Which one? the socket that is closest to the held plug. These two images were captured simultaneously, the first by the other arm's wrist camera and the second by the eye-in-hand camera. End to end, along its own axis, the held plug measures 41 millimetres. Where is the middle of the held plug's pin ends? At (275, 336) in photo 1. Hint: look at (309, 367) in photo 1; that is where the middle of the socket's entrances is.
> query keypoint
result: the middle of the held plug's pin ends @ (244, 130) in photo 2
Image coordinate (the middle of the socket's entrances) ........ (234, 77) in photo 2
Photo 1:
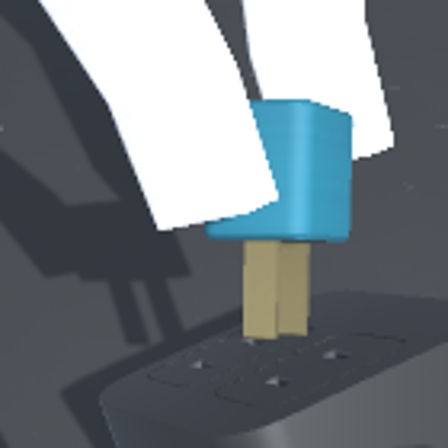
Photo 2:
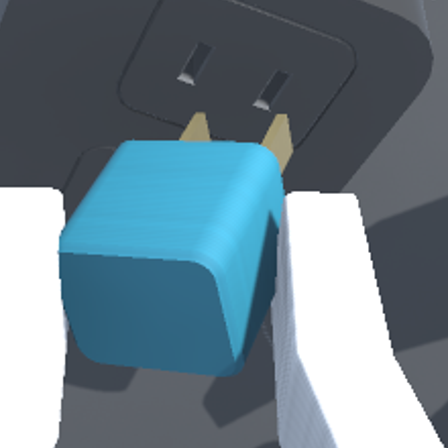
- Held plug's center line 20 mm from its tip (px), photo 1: (278, 226)
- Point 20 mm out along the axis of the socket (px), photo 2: (238, 173)
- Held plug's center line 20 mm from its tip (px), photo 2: (200, 211)
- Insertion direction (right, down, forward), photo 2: [0.02, -0.79, 0.61]
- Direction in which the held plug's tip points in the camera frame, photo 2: [0.35, -0.66, 0.67]
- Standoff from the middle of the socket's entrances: 7.1 mm
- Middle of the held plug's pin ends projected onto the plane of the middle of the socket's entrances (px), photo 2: (243, 98)
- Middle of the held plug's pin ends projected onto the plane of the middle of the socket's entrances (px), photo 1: (287, 372)
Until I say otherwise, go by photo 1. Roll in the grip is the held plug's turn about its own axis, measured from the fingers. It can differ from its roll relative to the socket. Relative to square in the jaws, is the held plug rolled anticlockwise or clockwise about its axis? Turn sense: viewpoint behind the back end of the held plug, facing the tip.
Anticlockwise
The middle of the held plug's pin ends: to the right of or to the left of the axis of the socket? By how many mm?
4.1 mm left
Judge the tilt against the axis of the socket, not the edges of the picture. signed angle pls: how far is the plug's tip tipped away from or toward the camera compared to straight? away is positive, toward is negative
-10°
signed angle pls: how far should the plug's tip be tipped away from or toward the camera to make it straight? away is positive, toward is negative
+10°
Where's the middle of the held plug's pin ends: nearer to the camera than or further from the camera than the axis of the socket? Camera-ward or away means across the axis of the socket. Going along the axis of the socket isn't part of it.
Further
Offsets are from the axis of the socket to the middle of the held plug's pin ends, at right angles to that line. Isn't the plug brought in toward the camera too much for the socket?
No
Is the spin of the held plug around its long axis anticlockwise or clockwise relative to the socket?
Anticlockwise
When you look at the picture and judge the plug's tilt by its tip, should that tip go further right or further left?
The tip should go further right.
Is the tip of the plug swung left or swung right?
It's swung left.
